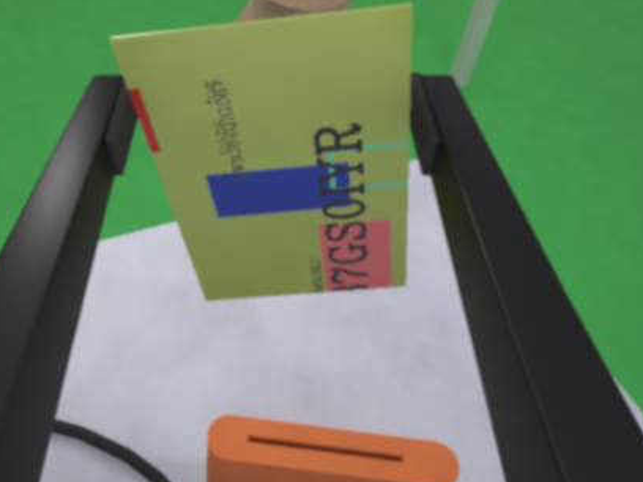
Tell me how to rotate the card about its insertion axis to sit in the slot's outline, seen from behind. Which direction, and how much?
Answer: Clockwise, 5 degrees
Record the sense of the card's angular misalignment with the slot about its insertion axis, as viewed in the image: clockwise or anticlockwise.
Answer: anticlockwise
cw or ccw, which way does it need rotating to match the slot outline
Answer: cw
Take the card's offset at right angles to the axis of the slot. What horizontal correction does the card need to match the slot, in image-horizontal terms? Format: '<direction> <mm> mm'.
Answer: right 18.5 mm
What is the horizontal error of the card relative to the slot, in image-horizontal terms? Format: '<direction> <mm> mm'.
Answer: left 18.5 mm
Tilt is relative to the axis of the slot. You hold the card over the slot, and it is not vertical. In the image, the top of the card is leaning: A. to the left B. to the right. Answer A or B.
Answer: A
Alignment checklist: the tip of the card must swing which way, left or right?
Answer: left
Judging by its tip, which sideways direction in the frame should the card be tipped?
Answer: Left
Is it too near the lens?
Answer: No
